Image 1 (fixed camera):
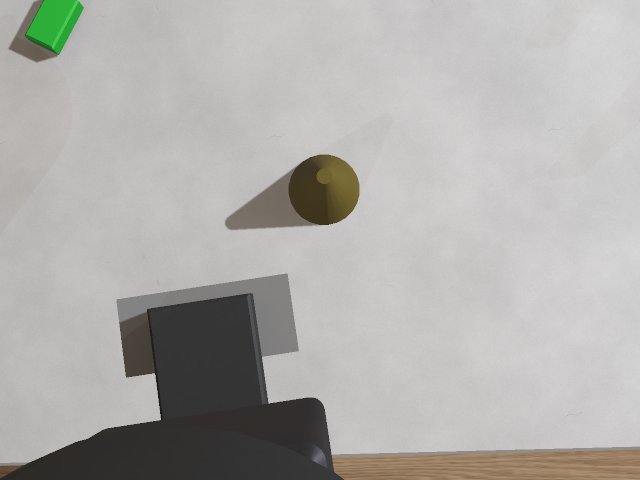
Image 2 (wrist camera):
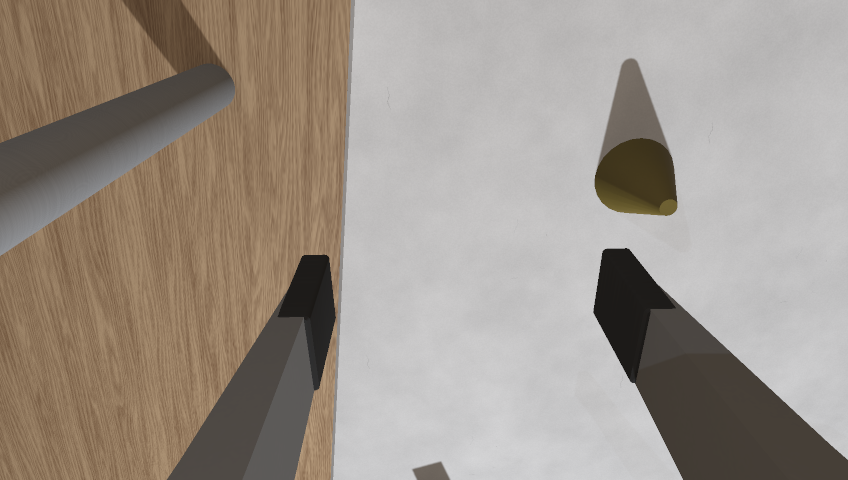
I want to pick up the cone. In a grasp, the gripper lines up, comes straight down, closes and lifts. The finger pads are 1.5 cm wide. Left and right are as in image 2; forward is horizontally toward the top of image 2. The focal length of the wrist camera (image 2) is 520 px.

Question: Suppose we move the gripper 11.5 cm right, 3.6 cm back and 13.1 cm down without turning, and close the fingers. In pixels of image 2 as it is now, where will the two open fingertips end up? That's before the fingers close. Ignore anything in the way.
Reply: (611, 206) and (735, 204)

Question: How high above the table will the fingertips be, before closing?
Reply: 2.7 cm

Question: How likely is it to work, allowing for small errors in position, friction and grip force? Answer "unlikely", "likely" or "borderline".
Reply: likely
